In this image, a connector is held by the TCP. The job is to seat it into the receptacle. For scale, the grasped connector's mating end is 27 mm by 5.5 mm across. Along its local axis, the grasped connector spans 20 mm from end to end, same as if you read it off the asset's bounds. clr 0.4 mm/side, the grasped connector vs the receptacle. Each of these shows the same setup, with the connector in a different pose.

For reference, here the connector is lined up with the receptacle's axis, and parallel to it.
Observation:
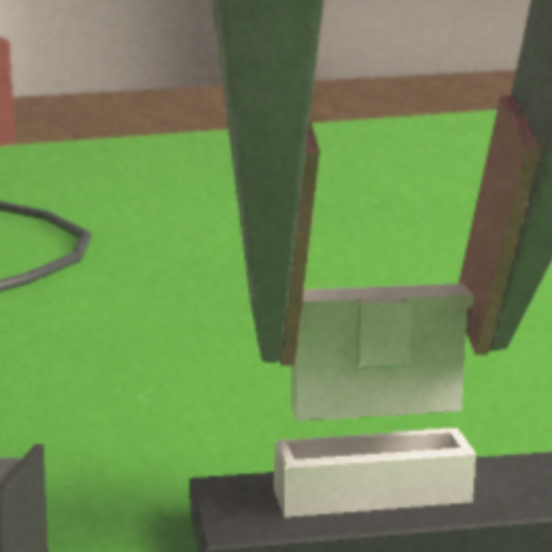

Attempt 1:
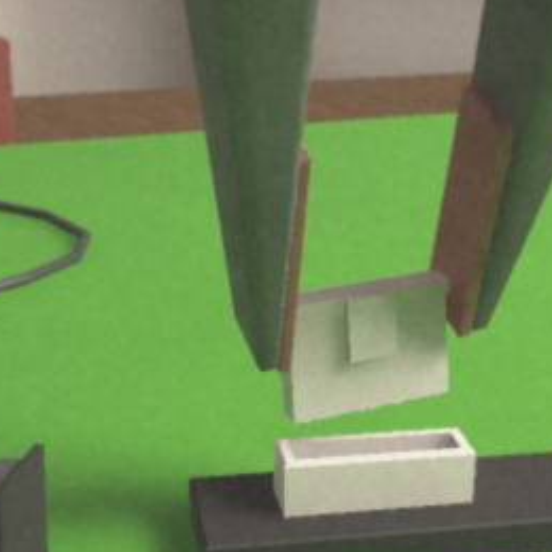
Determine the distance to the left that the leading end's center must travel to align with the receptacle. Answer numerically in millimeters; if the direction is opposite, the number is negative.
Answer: -1

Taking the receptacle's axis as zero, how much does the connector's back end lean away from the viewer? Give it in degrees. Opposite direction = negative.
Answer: -1

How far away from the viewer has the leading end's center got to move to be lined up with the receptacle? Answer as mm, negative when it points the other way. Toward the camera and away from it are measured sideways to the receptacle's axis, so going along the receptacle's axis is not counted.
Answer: -4

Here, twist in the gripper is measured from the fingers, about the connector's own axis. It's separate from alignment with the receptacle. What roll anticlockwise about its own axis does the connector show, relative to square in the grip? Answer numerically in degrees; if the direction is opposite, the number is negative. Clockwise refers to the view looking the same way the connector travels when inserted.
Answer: 0

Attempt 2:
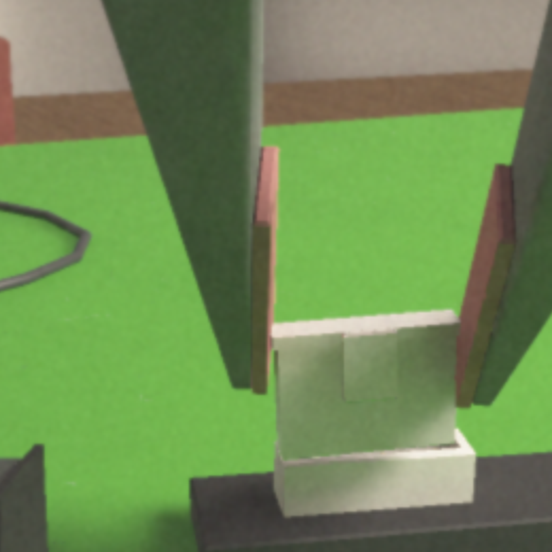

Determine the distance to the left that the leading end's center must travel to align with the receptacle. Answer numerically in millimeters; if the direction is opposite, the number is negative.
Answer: -1

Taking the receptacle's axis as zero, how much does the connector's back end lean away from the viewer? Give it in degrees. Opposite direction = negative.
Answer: 0

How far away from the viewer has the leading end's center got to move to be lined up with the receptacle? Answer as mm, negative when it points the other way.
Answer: 9

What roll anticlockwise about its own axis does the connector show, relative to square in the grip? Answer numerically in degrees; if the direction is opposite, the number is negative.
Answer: 11

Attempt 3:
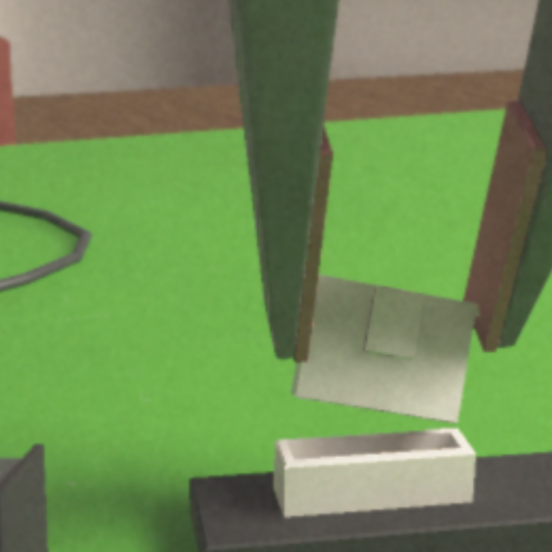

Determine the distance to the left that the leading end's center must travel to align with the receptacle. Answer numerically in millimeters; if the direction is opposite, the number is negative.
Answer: 0

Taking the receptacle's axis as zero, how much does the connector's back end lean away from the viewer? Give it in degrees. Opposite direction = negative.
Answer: 20

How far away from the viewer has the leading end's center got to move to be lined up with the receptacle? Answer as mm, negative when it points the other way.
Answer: -2

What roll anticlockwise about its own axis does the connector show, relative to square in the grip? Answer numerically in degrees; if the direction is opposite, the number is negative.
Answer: -1

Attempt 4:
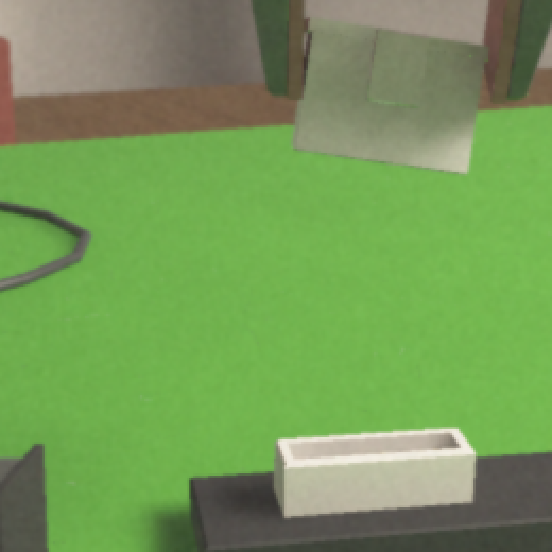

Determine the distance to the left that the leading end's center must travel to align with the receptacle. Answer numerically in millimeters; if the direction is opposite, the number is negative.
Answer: -1

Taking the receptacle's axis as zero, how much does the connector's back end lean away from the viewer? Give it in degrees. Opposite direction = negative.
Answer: 11

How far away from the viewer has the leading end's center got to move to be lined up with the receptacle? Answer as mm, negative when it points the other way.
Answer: -5

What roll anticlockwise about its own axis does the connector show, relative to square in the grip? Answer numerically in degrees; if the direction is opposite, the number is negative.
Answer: 7

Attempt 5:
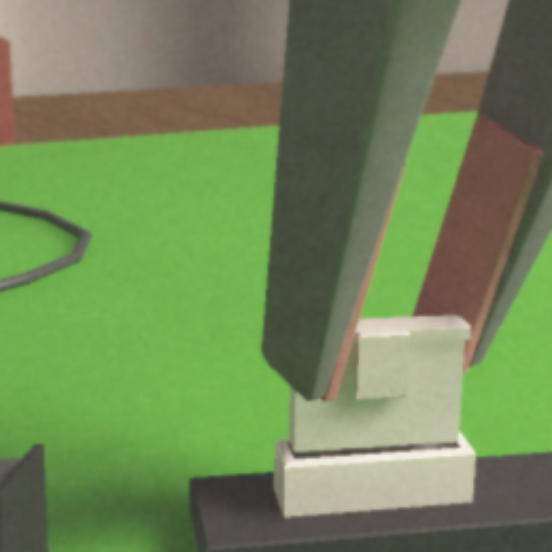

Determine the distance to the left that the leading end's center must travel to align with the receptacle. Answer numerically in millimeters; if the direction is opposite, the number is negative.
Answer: 0

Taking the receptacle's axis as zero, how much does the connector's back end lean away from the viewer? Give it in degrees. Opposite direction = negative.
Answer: 0

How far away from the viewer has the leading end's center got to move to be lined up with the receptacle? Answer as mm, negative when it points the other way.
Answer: 0

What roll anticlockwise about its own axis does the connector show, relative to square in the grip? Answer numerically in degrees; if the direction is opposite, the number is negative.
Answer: -28

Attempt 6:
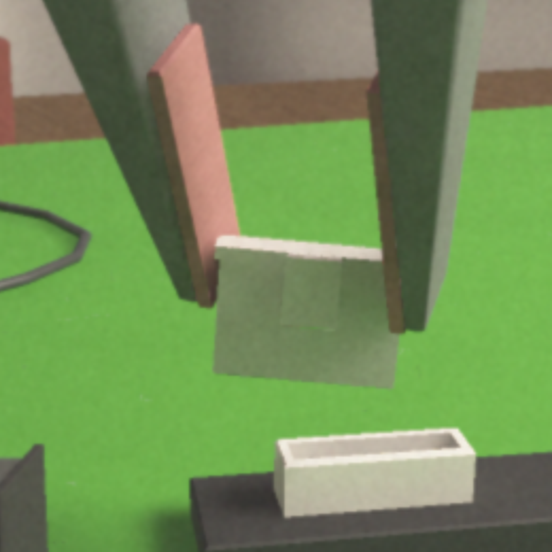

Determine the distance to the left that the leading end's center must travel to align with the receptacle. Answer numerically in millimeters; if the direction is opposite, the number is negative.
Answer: -11

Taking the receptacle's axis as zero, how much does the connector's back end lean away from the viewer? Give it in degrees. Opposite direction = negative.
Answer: 0

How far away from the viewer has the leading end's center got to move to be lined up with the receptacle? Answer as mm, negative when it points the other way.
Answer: 10

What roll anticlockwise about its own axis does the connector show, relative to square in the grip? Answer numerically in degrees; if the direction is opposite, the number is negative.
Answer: 18

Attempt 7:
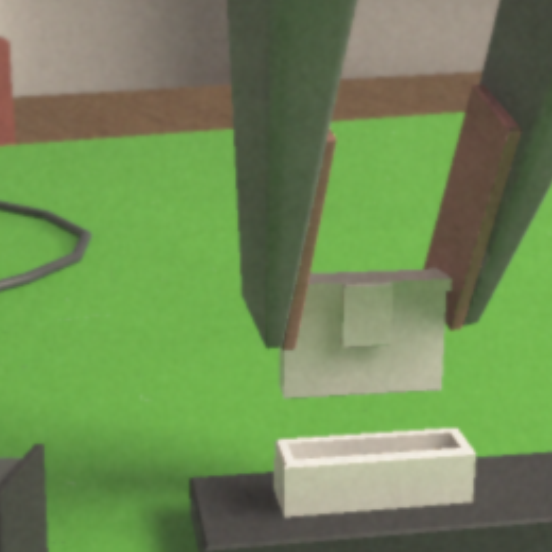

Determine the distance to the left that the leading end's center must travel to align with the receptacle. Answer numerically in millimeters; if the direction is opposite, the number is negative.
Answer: -3

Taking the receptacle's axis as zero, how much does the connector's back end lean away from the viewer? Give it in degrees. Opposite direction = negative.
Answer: 0

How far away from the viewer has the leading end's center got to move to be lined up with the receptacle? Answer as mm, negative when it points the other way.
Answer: -11

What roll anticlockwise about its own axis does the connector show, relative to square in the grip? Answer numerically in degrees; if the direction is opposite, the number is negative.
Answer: -12
